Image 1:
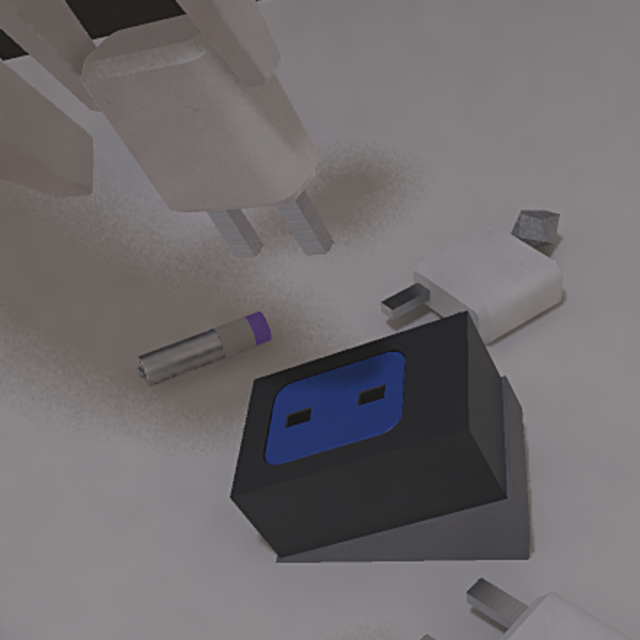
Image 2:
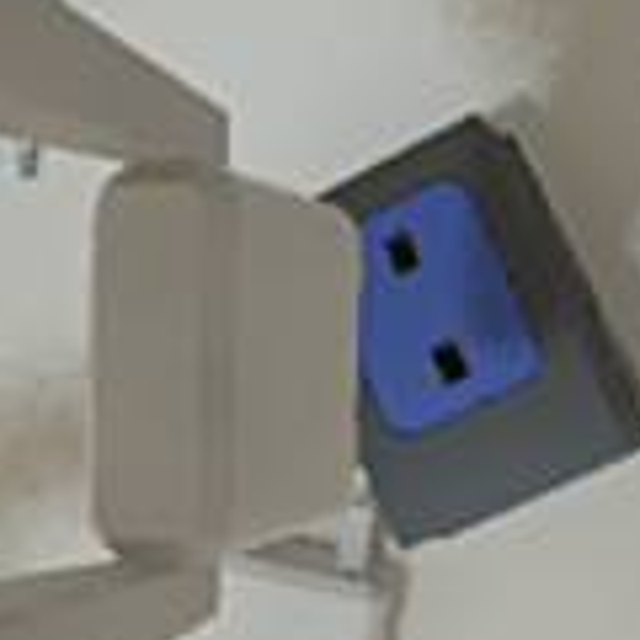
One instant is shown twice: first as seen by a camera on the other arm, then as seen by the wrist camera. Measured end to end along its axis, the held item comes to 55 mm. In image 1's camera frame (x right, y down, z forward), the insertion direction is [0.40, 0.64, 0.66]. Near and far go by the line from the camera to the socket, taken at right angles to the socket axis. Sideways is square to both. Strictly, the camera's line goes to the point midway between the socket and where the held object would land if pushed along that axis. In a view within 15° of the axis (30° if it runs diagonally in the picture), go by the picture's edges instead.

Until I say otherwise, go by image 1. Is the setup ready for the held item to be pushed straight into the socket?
No. Turn the held item 26.2° counterclockwise, as seen from its tail end. Shift the held item 10 mm left and 6 mm away from the camera. Then slide it straight in.
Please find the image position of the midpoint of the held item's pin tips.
(285,251)
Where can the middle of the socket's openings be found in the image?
(334,406)
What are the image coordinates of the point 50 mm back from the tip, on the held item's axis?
(165,58)
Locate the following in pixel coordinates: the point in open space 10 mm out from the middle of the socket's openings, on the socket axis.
(317,380)
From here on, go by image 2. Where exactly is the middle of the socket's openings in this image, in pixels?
(425,307)
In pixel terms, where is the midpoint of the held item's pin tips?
(349,366)
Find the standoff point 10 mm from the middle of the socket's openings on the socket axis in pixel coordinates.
(407,303)
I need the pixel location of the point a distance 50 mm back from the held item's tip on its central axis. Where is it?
(170,362)
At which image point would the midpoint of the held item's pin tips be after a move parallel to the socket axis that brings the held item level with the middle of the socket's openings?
(449,368)
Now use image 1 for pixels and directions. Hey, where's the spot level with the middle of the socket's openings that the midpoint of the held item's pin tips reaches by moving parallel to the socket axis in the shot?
(374,395)
